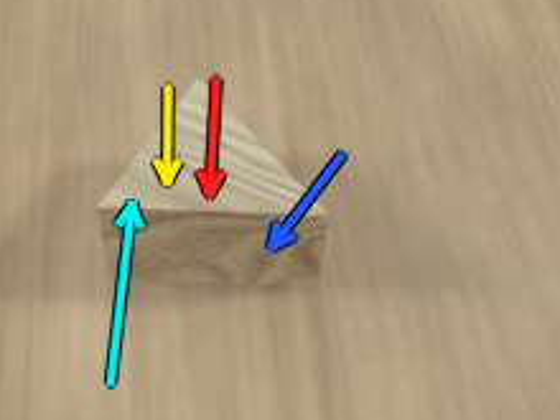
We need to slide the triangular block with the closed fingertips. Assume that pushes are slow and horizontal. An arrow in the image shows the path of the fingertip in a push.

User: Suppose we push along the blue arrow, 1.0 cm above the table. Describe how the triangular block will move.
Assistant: It slides, and turns clockwise by about 35° (seen from above).
